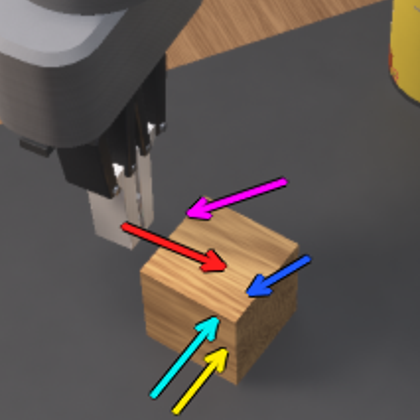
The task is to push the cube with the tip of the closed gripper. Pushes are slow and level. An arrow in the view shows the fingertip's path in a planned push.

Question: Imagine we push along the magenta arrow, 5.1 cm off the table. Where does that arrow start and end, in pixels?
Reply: From [283, 181] to [190, 213]

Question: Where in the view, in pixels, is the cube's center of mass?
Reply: [220, 290]

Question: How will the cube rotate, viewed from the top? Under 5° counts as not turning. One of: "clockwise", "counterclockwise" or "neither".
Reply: counterclockwise
